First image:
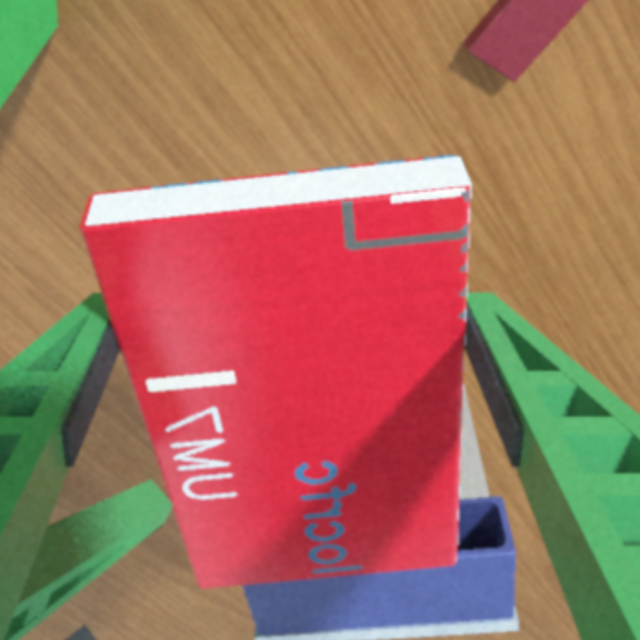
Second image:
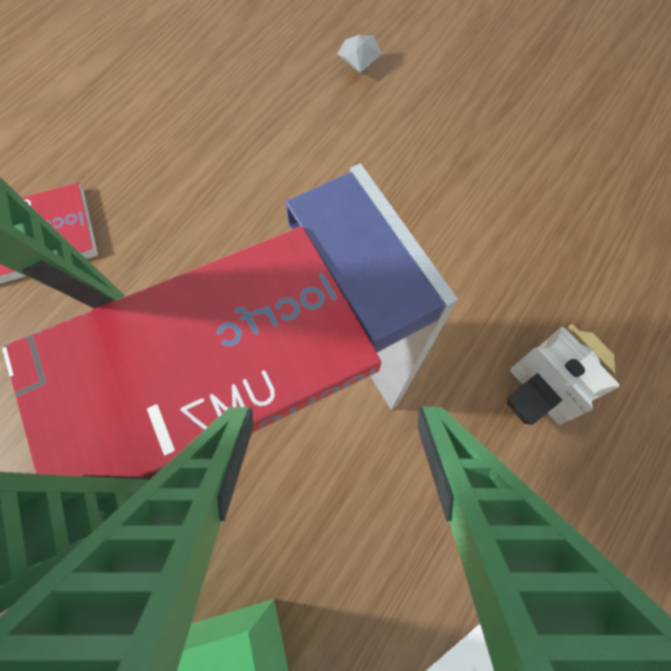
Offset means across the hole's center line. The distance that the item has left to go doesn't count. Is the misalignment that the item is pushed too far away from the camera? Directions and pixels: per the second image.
No

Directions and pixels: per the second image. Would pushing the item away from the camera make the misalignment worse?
No

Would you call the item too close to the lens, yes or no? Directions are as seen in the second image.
Yes

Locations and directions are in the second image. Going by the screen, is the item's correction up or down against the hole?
The correction is up on the screen.

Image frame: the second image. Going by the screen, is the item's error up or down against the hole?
The error is down on the screen.

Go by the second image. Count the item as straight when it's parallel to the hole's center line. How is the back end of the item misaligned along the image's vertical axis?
Tilted up

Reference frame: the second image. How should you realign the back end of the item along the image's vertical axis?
Tilt it down
